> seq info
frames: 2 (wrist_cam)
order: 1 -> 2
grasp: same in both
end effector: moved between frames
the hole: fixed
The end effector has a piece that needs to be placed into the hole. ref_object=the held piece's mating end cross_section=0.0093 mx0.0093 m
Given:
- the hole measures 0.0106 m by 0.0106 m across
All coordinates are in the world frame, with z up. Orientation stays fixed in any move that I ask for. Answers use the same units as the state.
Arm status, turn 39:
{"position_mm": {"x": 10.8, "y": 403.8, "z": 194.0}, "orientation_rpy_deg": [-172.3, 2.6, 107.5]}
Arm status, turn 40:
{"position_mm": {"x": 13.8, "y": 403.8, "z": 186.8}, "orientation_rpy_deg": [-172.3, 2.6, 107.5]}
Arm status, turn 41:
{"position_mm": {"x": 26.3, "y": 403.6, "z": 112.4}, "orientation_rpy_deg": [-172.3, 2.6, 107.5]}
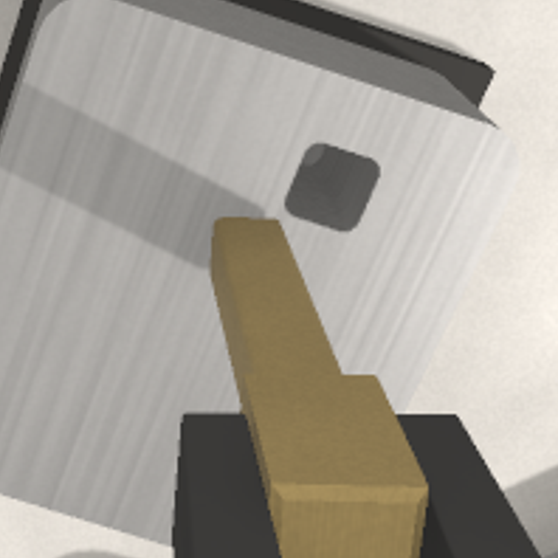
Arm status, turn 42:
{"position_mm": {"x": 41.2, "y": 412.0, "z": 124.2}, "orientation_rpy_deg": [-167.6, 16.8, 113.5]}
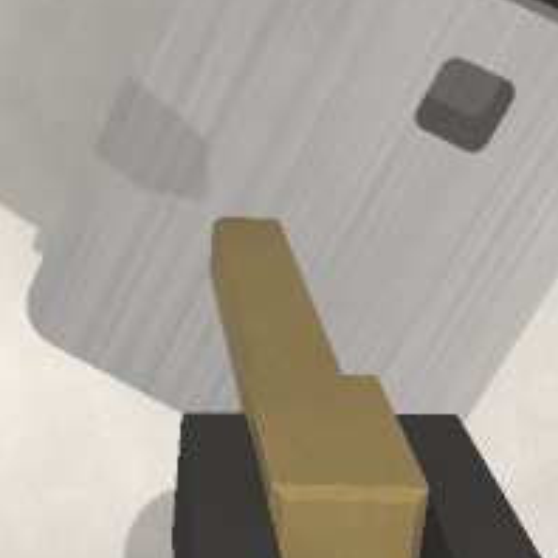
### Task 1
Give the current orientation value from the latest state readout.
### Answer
[-167.6, 16.8, 113.5]
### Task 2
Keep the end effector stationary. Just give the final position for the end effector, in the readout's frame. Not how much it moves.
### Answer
{"x": 41.2, "y": 412.0, "z": 124.2}
